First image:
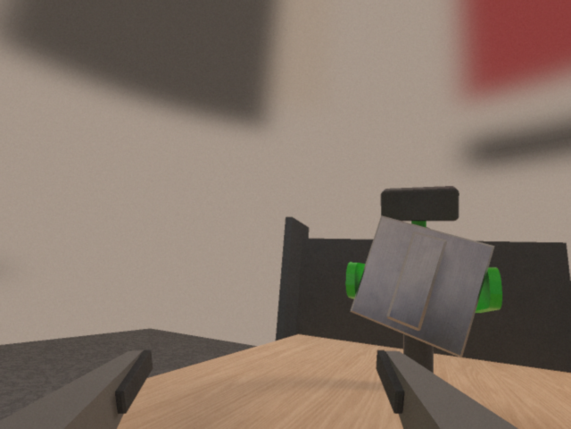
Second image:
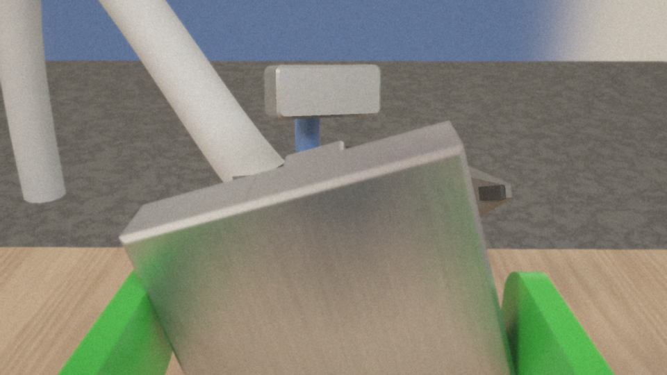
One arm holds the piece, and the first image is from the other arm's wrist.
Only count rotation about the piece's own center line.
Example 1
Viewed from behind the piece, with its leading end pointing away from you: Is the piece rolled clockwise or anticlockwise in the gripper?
anticlockwise

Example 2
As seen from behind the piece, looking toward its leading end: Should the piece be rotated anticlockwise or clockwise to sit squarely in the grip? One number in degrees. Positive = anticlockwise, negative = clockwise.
-17.0

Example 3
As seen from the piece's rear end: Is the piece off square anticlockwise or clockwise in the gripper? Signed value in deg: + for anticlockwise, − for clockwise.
+17.0

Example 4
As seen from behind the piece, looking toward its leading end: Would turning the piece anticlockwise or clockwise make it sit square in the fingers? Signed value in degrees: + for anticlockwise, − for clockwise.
-17.0

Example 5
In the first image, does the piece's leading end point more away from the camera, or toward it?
toward

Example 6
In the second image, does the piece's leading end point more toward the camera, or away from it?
away
